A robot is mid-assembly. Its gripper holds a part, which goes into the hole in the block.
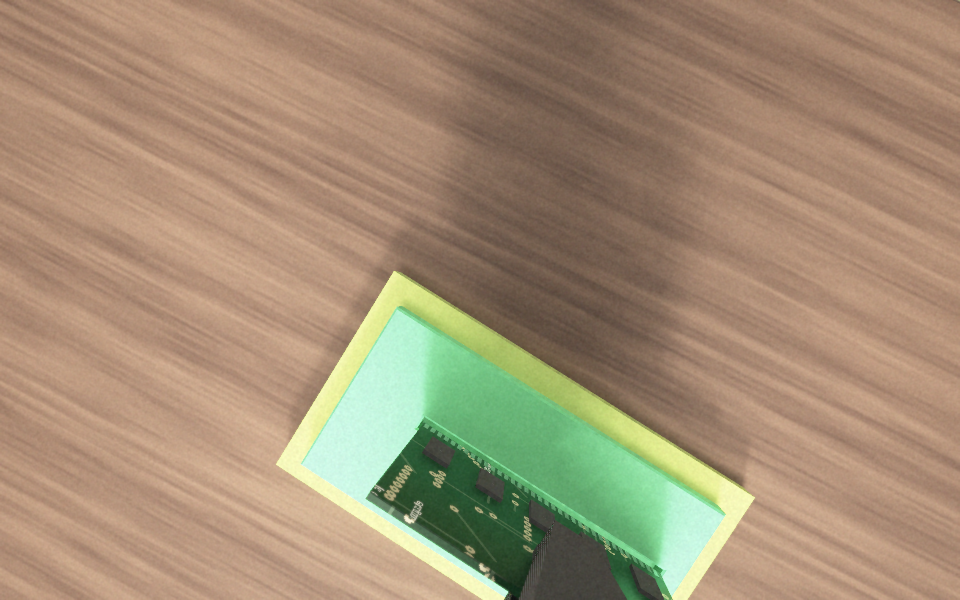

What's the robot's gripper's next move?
It's lined up and straight, so guide it straight in.
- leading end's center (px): (539,499)
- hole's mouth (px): (538,498)
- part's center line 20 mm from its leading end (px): (541,530)
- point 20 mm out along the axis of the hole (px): (540,529)
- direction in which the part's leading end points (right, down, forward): [0.07, -0.02, 1.00]
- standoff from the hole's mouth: 1.2 mm
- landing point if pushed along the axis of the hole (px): (539,497)
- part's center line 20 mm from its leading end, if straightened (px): (541,530)
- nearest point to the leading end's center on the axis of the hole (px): (539,500)
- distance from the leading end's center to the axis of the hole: 0.3 mm
